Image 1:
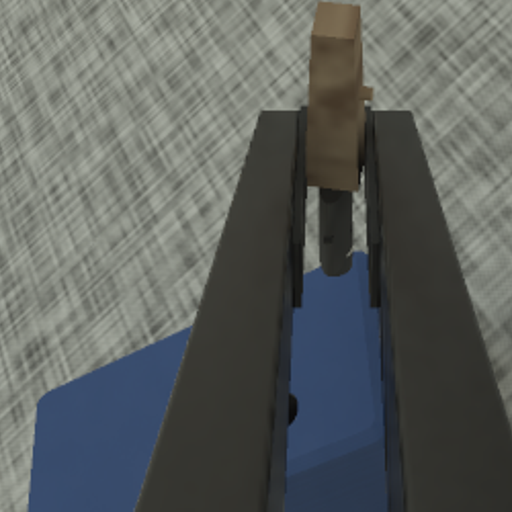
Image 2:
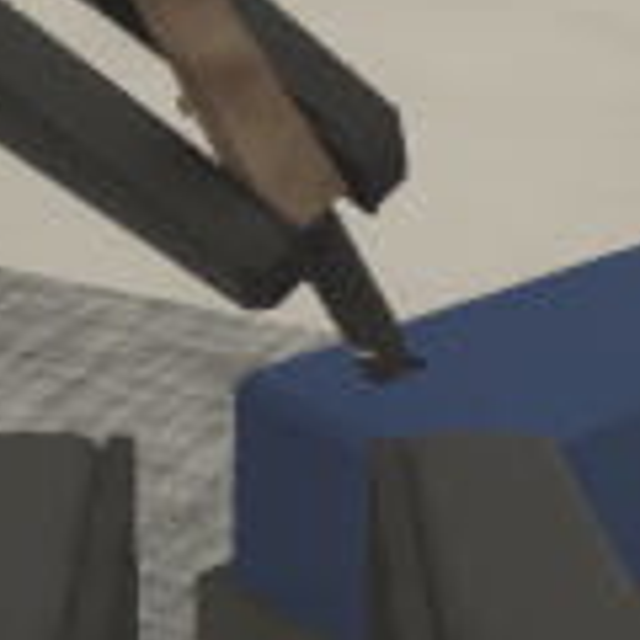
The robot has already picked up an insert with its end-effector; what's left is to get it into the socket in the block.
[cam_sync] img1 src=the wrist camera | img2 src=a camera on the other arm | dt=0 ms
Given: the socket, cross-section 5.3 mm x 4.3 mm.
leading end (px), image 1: (335, 262)
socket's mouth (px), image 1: (282, 411)
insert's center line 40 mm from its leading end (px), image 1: (335, 67)
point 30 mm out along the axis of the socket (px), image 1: (142, 323)
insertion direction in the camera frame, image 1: [0.55, 0.56, 0.62]
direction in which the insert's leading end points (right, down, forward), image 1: [0.00, 0.70, 0.71]
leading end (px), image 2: (389, 365)
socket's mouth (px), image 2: (401, 360)
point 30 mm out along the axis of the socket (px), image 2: (416, 67)
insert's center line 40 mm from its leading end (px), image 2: (203, 40)
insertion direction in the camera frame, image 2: [-0.02, 0.92, 0.39]
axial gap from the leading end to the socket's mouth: 8 mm
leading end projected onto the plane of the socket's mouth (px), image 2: (385, 446)
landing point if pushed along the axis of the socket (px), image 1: (366, 287)
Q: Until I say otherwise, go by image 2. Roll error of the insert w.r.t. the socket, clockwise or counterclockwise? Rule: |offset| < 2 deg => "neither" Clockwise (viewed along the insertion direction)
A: clockwise
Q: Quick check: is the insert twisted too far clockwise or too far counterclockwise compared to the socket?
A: clockwise
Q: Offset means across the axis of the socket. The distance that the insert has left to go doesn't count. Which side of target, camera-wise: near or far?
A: Near.
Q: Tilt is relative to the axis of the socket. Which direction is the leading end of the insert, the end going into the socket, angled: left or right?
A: right
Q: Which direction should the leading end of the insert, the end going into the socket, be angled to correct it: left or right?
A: left
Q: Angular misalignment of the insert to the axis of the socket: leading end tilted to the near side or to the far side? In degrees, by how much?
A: far side, 25 deg
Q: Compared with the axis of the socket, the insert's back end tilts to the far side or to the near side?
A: near side
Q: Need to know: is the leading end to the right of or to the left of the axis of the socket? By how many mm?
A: left, 1 mm
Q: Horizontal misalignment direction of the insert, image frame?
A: left
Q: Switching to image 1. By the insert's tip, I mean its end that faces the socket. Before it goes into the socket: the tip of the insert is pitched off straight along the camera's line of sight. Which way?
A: Away from the lens
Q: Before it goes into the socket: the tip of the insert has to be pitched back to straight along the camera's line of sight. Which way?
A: Toward the lens
